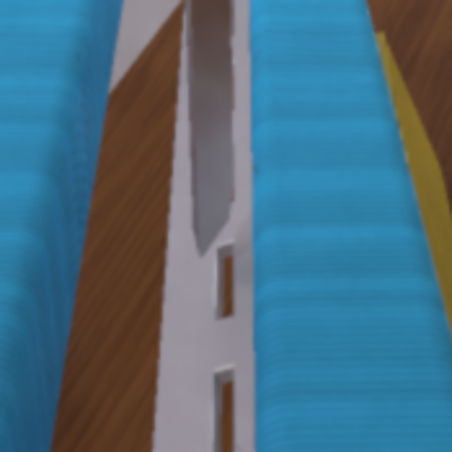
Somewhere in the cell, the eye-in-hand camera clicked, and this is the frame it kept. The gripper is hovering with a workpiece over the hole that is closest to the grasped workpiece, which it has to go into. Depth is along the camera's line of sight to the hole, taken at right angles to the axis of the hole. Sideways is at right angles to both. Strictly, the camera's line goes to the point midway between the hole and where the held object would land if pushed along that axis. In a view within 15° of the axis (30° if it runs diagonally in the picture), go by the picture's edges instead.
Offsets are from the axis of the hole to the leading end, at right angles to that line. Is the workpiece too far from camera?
Yes
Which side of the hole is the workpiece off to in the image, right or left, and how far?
Right, 2 mm
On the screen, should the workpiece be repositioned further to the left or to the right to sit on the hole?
It should be repositioned further to the left.
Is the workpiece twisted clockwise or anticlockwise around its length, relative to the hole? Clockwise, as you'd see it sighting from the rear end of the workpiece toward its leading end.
Clockwise
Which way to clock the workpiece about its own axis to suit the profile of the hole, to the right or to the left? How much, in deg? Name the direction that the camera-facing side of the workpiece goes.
Right, 30°
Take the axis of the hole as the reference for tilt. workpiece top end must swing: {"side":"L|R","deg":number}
{"side":"L","deg":19}
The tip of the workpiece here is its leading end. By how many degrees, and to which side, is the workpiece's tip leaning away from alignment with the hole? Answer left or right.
19 degrees, left
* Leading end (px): (214, 237)
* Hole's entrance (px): (224, 278)
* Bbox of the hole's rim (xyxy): [215, 241, 233, 318]
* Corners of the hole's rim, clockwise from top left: (216, 245), (233, 241), (232, 313), (215, 318)
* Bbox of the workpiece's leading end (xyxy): [199, 217, 229, 258]
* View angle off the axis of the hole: 43°
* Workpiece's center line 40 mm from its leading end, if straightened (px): (124, 78)
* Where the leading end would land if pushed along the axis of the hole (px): (225, 256)
